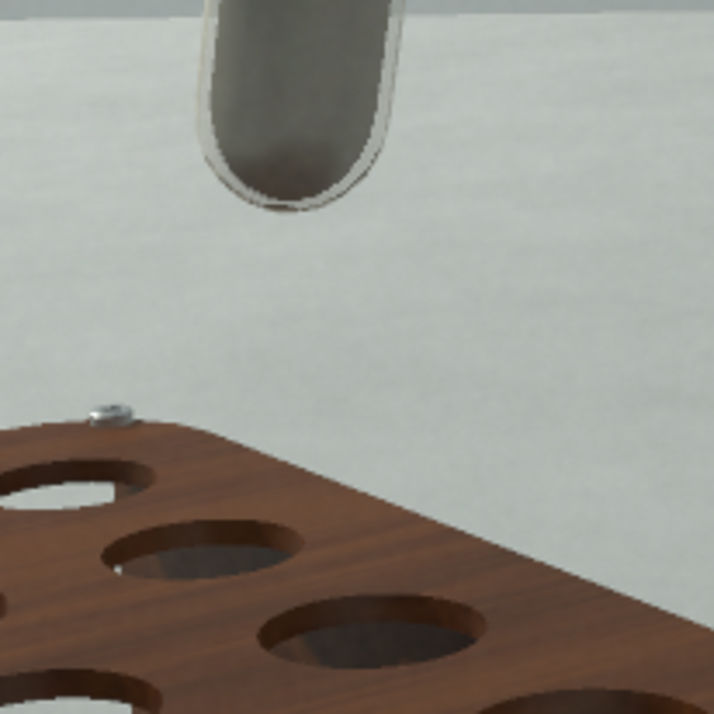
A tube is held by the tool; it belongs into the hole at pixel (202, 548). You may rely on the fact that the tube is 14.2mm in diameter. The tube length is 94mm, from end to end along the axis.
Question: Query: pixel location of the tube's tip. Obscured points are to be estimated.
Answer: [280, 208]

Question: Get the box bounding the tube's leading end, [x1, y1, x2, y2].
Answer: [262, 204, 299, 213]

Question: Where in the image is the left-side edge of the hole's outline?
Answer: [101, 555]

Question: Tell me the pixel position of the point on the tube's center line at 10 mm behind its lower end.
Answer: [297, 69]

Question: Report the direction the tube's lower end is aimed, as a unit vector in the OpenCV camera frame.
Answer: [-0.08, 0.89, 0.45]

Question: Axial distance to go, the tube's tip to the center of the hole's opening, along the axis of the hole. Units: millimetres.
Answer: 29 mm

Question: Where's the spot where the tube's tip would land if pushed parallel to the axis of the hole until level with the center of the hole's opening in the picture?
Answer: [301, 584]

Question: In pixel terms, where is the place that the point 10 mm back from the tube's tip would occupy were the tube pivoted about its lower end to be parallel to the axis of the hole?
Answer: [273, 67]

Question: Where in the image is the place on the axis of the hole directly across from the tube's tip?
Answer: [177, 192]

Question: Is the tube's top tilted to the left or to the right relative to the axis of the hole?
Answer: Right

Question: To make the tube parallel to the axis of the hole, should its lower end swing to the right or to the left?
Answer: Right

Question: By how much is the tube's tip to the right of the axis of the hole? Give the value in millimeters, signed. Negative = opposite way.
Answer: 8

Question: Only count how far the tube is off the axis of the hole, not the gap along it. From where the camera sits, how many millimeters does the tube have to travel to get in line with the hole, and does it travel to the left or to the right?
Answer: 8 mm, to the left

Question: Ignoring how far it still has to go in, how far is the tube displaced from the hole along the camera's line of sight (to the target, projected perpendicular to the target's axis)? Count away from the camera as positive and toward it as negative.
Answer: -12 mm

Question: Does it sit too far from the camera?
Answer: No.

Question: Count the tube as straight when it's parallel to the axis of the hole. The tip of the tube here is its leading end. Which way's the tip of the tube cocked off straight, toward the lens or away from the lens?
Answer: Away
